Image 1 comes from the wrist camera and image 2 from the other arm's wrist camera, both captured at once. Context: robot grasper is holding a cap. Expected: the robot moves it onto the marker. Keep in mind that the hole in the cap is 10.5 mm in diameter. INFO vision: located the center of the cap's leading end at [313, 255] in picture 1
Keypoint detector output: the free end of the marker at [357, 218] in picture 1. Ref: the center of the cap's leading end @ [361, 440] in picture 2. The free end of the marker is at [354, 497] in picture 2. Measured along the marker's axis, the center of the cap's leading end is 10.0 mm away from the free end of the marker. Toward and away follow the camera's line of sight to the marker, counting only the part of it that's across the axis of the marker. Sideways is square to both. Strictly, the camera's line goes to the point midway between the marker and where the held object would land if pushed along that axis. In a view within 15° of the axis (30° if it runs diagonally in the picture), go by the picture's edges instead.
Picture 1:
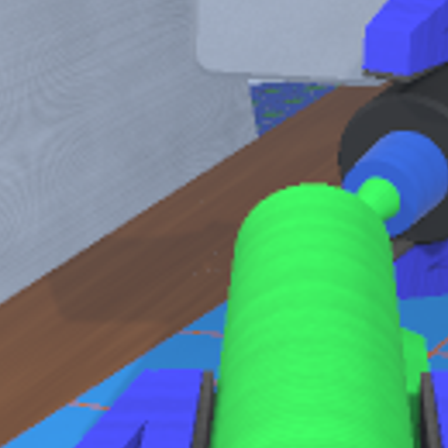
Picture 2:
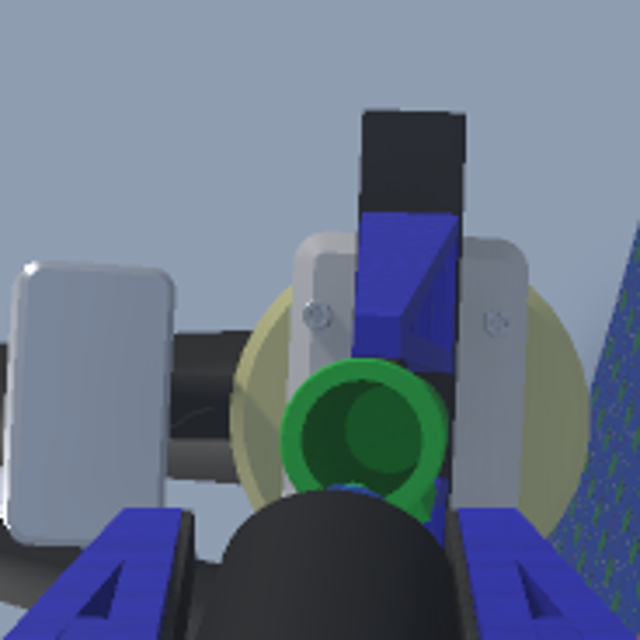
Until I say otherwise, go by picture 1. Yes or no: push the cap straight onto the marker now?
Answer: No. Tilt the cap's back end 18 degrees toward the top of the picture and 18 degrees away from the viewer, pivoting on its leading end. Then guide it straight on.
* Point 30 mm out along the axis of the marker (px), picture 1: [205, 355]
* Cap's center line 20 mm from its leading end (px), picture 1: [312, 363]
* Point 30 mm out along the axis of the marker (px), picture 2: [382, 349]
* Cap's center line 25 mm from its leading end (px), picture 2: [378, 433]
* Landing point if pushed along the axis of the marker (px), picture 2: [350, 497]
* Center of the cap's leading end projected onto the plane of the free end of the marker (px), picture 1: [357, 215]
